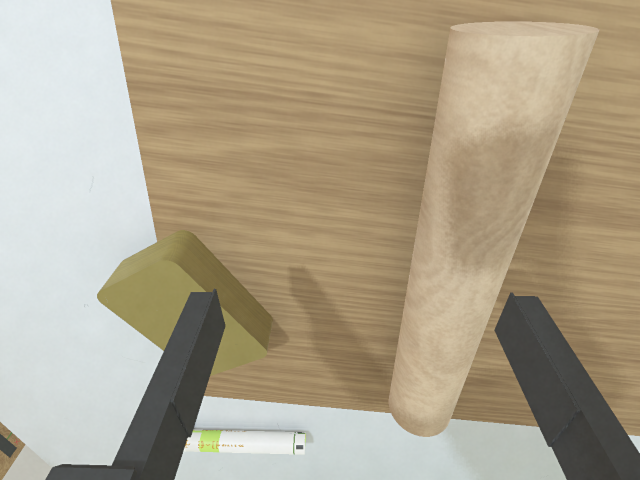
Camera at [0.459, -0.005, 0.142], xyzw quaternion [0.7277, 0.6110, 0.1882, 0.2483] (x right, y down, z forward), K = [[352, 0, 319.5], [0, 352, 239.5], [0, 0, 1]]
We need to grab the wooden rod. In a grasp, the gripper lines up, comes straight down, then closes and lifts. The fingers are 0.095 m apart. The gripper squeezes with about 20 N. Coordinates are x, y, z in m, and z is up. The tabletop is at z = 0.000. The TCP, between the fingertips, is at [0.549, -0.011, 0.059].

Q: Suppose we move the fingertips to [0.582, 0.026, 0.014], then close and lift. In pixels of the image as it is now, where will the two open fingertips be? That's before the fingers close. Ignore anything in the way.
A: [338, 275] and [537, 277]

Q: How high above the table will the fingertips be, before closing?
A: 0.014 m

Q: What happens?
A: It's held firmly, and lifts cleanly.
